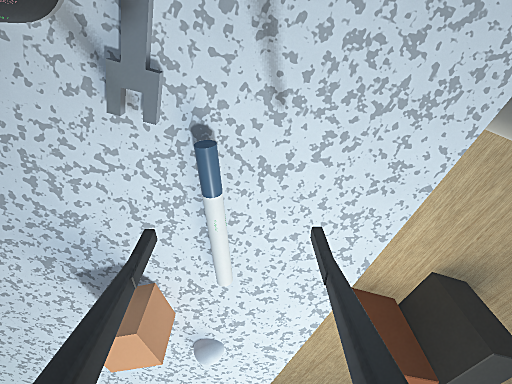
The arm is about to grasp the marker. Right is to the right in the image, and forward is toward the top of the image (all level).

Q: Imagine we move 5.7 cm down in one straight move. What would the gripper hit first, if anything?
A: Nothing

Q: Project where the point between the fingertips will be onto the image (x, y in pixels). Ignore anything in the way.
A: (237, 182)

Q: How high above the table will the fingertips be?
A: 1.4 cm

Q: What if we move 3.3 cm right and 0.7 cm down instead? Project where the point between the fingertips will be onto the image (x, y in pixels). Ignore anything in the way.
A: (291, 224)

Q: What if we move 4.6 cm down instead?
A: (237, 190)
